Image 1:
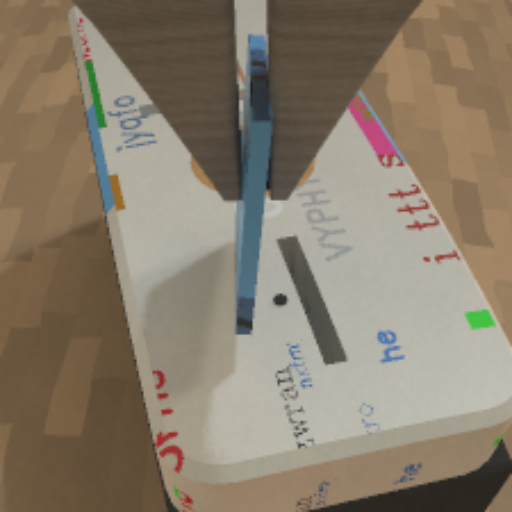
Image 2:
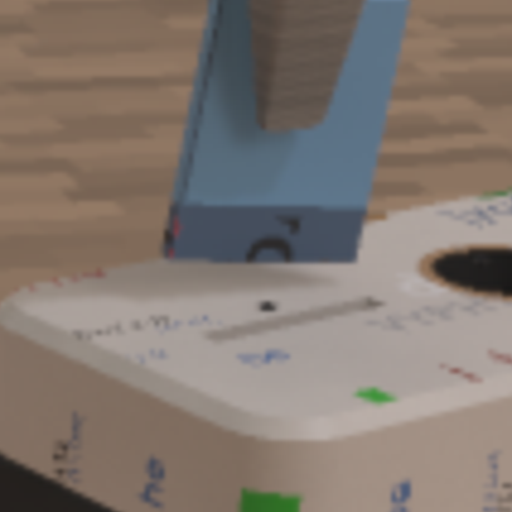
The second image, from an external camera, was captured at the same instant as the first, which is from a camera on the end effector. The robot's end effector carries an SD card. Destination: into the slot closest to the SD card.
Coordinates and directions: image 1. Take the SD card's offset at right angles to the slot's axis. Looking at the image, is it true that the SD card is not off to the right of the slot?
Yes
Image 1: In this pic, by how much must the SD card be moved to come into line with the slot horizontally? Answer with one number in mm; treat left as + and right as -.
-9.7 mm
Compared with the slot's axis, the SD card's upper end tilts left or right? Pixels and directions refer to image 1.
Right
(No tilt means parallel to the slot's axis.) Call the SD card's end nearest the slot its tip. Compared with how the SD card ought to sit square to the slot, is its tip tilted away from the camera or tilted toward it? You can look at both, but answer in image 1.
Toward it
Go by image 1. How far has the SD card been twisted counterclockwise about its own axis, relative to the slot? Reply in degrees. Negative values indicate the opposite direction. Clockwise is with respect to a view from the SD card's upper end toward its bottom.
-13.7
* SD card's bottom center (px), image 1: (242, 275)
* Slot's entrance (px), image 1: (310, 295)
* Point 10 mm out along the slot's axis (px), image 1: (314, 247)
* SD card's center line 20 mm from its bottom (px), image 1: (252, 157)
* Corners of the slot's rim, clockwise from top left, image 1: (275, 239), (296, 235), (348, 360), (325, 365)
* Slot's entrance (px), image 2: (294, 319)
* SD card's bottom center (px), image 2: (259, 259)
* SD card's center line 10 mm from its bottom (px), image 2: (275, 177)
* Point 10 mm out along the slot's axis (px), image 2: (299, 234)
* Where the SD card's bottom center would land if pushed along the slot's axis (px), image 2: (257, 292)
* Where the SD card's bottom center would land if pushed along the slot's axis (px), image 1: (243, 293)
